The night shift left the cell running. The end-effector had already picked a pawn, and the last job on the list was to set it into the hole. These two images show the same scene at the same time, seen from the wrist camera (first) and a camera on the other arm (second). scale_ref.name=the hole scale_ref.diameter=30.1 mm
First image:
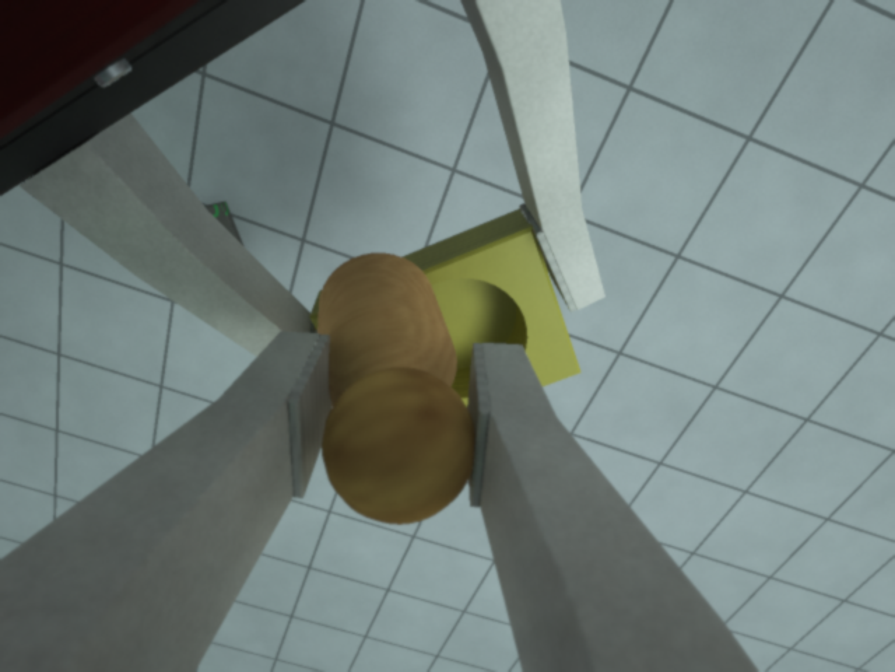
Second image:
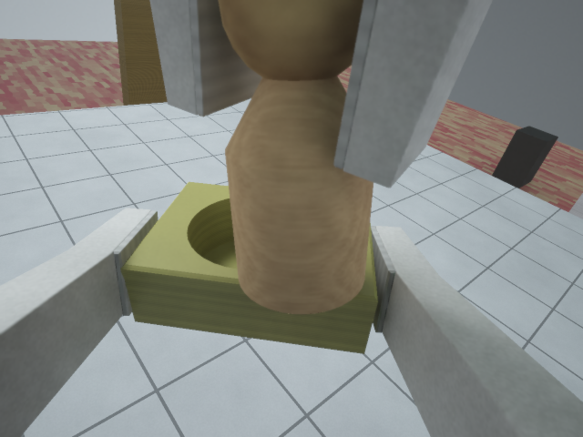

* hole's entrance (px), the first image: (461, 341)
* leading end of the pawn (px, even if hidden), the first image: (377, 306)
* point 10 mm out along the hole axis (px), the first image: (465, 362)
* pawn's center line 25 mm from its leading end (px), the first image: (387, 368)
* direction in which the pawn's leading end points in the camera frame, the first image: [-0.17, -0.49, 0.86]
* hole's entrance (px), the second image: (252, 227)
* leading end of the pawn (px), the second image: (301, 273)
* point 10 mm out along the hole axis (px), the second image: (251, 190)
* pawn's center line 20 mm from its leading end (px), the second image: (300, 177)
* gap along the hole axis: 1.6 mm
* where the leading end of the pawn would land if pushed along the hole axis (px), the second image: (300, 279)
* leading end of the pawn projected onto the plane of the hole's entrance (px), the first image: (378, 303)

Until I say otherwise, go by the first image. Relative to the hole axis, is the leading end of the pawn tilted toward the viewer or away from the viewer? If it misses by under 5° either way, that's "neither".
neither

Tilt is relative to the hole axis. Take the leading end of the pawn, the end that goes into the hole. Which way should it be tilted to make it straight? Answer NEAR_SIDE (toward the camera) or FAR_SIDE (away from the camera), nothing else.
FAR_SIDE

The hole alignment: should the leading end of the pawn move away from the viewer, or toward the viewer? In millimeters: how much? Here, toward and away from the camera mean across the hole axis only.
away, 10.2 mm

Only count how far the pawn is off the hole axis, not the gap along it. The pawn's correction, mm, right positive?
17.8 mm

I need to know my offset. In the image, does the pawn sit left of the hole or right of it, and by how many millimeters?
Left of it, 17.8 mm
